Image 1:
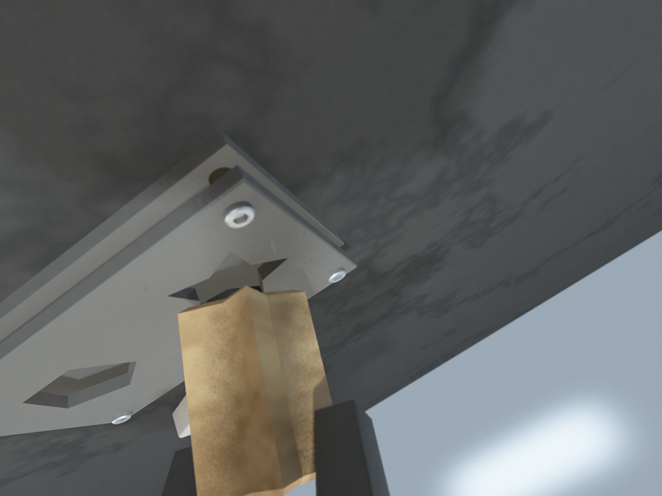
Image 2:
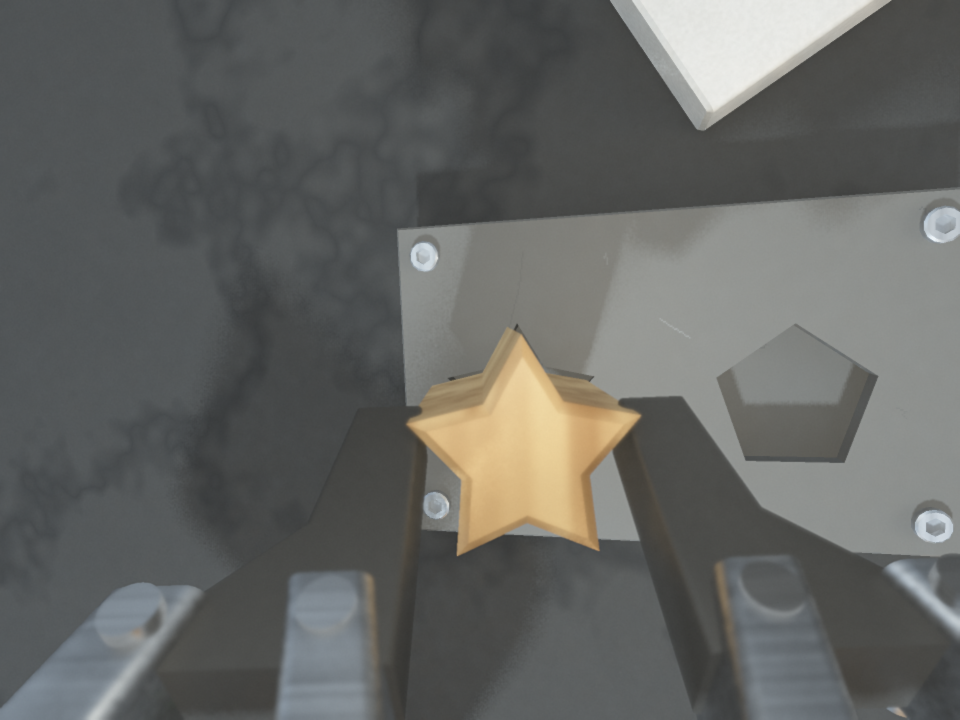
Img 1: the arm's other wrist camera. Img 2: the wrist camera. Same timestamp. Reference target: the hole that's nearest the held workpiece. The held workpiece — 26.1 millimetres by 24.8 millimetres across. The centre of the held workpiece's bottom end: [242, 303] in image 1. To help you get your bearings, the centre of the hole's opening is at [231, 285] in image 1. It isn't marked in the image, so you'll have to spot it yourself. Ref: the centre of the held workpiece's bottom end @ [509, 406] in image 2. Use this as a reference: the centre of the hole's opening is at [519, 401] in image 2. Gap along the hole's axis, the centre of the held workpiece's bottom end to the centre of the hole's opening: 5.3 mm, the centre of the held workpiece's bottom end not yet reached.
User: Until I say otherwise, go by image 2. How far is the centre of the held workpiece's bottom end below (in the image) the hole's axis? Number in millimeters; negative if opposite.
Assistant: +0.1
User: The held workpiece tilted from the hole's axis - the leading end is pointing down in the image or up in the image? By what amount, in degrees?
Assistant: down, 1°
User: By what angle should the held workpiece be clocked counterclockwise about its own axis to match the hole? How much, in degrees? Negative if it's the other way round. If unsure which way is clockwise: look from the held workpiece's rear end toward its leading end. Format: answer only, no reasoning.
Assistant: 0
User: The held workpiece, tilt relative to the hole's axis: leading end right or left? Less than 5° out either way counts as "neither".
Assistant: left
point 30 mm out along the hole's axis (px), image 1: [284, 415]
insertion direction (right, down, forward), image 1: [-0.44, -0.78, 0.44]
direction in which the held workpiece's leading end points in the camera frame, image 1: [-0.25, -0.89, 0.38]
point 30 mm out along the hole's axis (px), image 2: [483, 439]
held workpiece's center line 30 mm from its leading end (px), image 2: [521, 447]
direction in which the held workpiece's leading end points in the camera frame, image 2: [0.00, -0.08, 1.00]
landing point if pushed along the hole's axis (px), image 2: [514, 401]
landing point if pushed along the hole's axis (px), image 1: [234, 283]
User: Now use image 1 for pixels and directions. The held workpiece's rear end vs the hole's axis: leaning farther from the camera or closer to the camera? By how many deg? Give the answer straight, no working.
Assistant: farther, 6°
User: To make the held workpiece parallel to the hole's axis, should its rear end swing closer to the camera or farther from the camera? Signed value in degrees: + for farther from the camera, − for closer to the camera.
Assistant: -6
